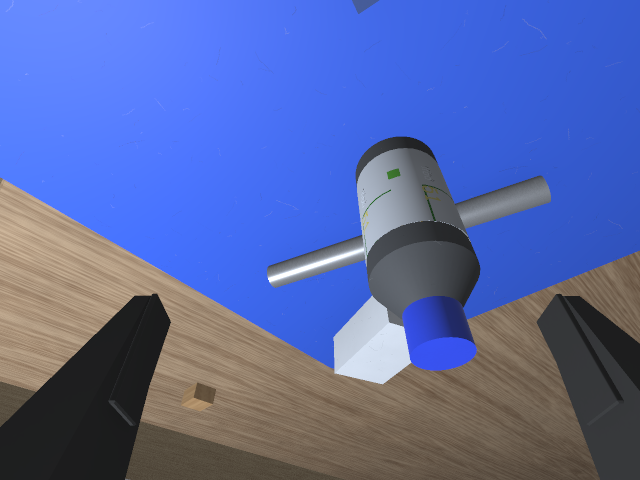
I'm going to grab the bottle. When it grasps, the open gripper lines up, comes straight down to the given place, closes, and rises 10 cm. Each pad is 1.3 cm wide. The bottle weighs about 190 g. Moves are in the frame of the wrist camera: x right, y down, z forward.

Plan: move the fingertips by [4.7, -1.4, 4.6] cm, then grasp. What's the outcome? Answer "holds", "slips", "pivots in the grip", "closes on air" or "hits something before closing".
closes on air

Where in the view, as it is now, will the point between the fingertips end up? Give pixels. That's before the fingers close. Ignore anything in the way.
[460, 251]

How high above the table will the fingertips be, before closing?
11.5 cm
